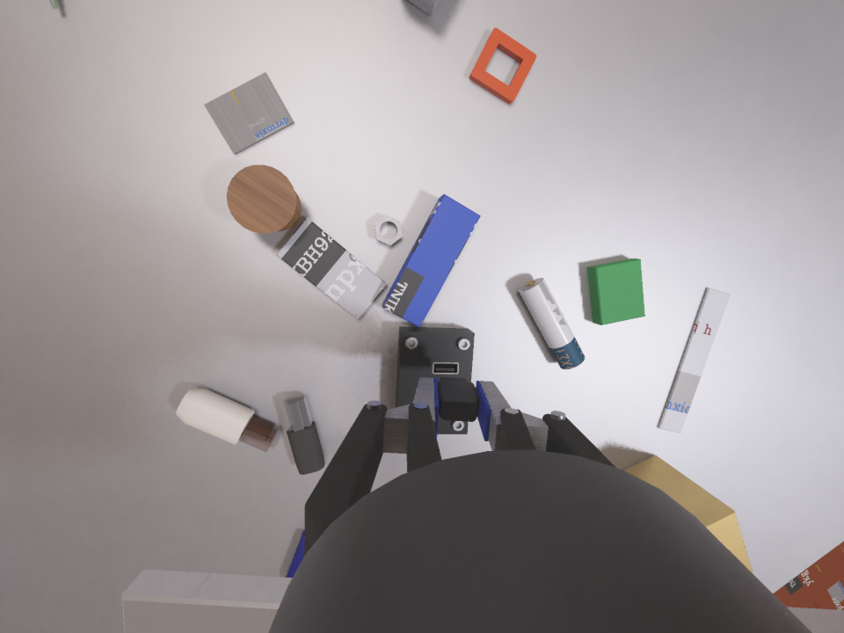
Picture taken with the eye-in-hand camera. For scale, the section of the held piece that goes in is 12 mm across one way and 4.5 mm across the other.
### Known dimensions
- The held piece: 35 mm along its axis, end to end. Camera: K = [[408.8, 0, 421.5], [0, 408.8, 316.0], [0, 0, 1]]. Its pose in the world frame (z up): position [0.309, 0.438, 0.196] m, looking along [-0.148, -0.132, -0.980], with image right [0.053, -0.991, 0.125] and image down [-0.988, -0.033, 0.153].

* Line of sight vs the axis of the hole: 19 degrees
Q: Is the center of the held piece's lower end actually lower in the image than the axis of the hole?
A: Yes
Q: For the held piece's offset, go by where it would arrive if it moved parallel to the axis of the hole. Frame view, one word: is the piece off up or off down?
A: down
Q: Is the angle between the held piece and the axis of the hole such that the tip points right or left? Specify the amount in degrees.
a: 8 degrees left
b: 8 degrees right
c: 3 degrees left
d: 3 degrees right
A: b
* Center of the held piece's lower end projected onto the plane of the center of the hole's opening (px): [445, 370]
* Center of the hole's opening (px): [445, 368]
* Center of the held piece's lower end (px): [453, 382]
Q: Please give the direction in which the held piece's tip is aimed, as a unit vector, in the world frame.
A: [0.01, -0.14, -0.99]
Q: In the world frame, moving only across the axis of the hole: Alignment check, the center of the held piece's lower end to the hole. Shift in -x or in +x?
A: +x
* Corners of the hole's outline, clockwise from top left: [434, 363], [457, 363], [457, 373], [433, 372]
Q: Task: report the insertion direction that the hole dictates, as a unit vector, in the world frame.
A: [0.00, 0.00, -1.00]
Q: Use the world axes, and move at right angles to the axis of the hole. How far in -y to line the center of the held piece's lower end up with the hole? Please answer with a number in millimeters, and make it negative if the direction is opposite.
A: 0.0
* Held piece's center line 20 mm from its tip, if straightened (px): [463, 397]
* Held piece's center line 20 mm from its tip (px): [456, 397]
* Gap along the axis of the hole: 19.9 mm
